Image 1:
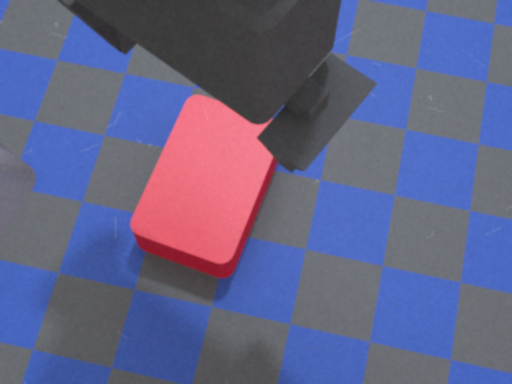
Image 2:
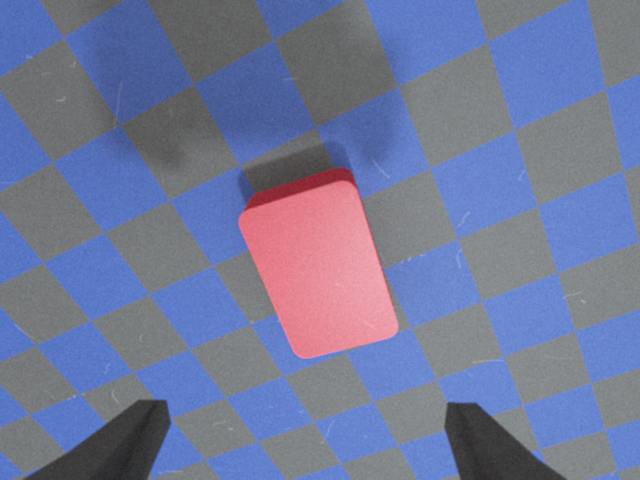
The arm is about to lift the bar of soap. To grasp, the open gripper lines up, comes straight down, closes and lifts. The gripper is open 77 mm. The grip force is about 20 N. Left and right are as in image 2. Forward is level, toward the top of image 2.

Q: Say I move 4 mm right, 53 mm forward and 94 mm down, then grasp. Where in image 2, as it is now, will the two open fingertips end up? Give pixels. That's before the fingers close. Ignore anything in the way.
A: [236, 153] and [414, 151]

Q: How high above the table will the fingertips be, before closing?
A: 7 mm

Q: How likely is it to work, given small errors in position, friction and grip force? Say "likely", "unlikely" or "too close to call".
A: unlikely

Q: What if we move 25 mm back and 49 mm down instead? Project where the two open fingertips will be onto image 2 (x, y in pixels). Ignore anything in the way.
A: [220, 365] and [407, 366]

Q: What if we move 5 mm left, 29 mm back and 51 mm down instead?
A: [209, 370] and [393, 371]
